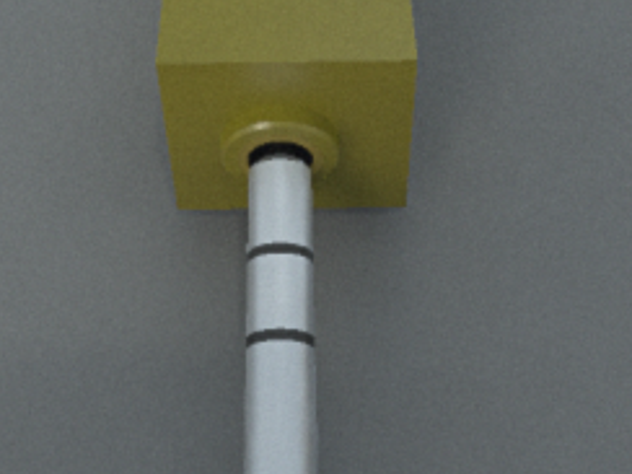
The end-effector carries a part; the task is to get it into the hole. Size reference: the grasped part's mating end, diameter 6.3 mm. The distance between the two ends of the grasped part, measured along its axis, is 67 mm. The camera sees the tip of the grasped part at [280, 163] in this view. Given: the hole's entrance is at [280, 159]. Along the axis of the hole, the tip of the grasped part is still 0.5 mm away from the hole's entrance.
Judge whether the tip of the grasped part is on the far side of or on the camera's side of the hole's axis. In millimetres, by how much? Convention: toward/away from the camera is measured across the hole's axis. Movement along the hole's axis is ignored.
0 mm

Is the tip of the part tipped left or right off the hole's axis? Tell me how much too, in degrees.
0°

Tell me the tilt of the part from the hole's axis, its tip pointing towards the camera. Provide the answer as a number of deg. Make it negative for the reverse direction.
8

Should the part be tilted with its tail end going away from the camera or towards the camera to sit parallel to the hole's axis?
Towards
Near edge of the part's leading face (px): [280, 154]
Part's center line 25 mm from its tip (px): [280, 446]
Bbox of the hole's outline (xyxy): [246, 140, 313, 178]
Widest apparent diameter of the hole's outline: 66 px
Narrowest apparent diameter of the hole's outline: 38 px
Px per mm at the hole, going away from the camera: 5.5
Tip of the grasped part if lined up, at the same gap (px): [280, 163]
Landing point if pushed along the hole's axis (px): [280, 159]
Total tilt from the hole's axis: 8°
